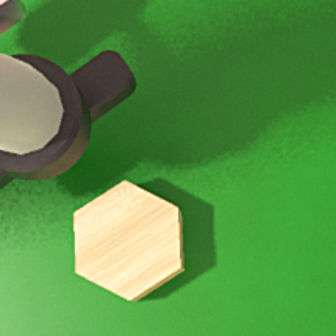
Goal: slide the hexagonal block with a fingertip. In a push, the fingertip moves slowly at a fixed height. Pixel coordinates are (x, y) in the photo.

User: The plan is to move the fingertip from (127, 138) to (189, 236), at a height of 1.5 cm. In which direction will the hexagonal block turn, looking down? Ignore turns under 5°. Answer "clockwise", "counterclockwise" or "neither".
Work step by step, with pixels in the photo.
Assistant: In the photo, it goes mostly down.
The center of mass is at (129, 242).
The push's line passes right of the center of mass.
Pushing down, right of the center of mass, turns it clockwise.
Answer: clockwise
